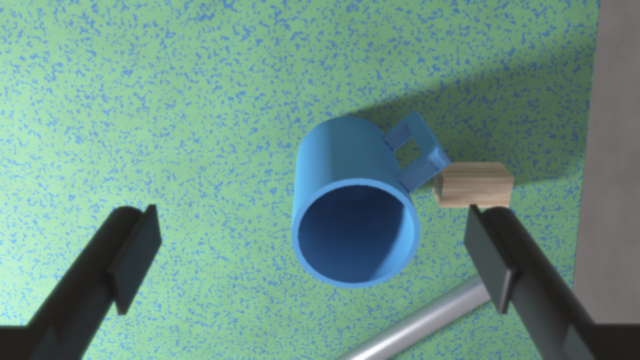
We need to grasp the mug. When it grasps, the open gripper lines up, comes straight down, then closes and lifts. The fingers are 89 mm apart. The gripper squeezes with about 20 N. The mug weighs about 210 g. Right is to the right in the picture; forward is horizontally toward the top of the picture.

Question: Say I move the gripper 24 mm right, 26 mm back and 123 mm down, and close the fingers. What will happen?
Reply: A finger hits the mug on the way in.

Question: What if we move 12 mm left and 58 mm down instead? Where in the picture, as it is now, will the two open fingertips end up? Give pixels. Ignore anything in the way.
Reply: (171, 147) and (395, 148)

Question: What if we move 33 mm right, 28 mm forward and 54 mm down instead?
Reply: (282, 80) and (525, 81)

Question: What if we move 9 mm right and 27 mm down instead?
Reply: (210, 182) and (471, 182)

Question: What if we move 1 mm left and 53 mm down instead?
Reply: (196, 152) and (425, 153)
